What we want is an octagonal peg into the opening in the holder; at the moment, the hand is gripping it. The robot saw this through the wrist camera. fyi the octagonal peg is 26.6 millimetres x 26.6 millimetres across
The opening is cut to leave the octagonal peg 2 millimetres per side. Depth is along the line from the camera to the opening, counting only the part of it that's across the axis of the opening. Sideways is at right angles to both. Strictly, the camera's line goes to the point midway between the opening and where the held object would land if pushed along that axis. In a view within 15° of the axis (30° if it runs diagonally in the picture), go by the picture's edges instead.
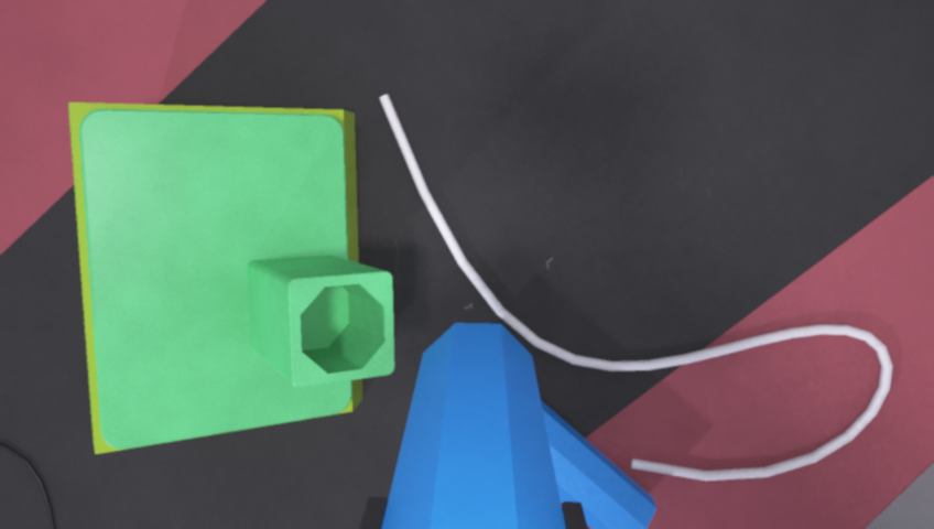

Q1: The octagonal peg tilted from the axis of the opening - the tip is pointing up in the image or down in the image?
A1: up

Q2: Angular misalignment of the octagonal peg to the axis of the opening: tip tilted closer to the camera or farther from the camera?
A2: farther

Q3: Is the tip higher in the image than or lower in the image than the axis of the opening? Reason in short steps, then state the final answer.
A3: Tip at (477, 375), opening at (344, 328)
Gap along the axis ≈ 90.7 mm
Pushed straight in, it lands at (351, 315)
Its miss has a component of 15.0 px up in the image
Scale that way ≈ 2.89 px/mm
Offset = 15.0 / 2.89 = 5.2 mm
So: higher
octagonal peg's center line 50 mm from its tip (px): (475, 471)
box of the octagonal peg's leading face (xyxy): [423, 323, 531, 426]
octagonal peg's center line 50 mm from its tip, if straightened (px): (605, 436)
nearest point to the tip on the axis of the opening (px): (467, 394)
